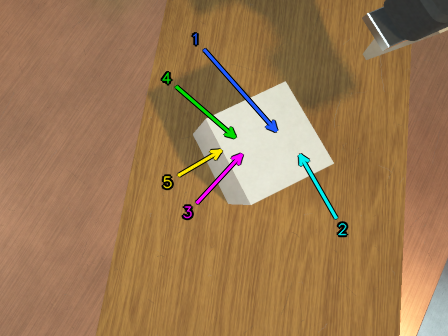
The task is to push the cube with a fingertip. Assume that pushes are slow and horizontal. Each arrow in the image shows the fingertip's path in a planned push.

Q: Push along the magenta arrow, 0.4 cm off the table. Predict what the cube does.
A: It slides along with almost no turn.
